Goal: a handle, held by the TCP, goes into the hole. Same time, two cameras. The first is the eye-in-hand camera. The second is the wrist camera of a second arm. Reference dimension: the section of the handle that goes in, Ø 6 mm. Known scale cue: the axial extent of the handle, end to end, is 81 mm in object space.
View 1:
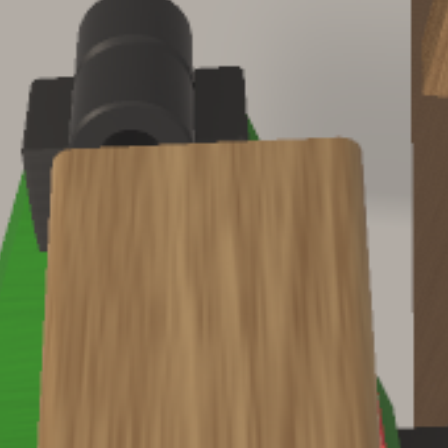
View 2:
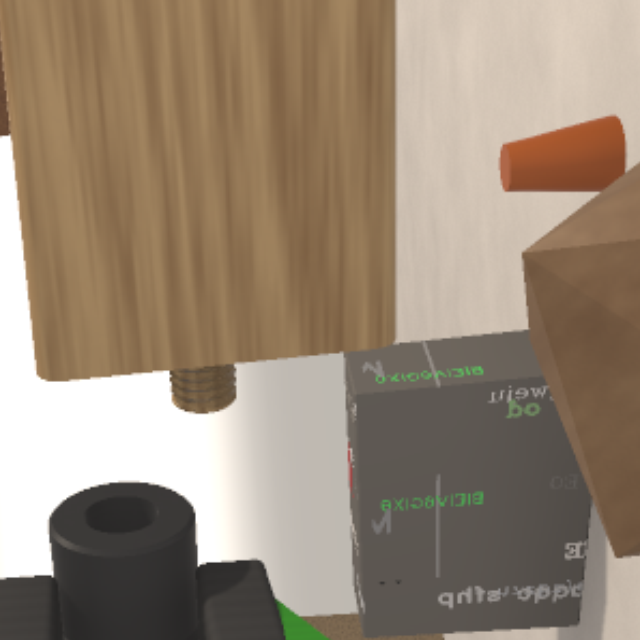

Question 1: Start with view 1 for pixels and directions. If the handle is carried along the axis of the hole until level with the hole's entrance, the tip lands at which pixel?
(208, 125)
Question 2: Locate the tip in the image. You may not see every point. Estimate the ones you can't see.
(209, 181)
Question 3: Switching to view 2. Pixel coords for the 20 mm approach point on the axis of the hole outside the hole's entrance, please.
(103, 305)
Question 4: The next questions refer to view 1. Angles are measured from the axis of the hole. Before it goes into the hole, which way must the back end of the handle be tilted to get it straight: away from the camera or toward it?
The back end must be tilted 5° toward the camera.
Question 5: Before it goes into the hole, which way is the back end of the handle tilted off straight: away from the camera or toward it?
The back end is tilted 5° away from the camera.
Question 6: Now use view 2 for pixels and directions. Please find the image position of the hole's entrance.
(120, 514)
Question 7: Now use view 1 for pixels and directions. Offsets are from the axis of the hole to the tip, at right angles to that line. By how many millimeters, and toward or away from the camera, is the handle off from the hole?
3.8 mm toward the camera.
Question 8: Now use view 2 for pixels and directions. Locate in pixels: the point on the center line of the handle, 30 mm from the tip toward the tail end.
(184, 52)
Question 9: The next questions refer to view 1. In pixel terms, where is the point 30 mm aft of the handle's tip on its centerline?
(211, 420)
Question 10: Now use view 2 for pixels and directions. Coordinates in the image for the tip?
(204, 398)
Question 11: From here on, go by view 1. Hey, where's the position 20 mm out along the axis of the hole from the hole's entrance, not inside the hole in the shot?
(127, 283)
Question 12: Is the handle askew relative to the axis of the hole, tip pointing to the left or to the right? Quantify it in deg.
right, 1°
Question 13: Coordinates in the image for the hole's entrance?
(131, 156)
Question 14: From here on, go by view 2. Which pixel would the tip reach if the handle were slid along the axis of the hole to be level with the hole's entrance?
(208, 489)
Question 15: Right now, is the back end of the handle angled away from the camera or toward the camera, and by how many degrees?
Toward the camera, 5 degrees
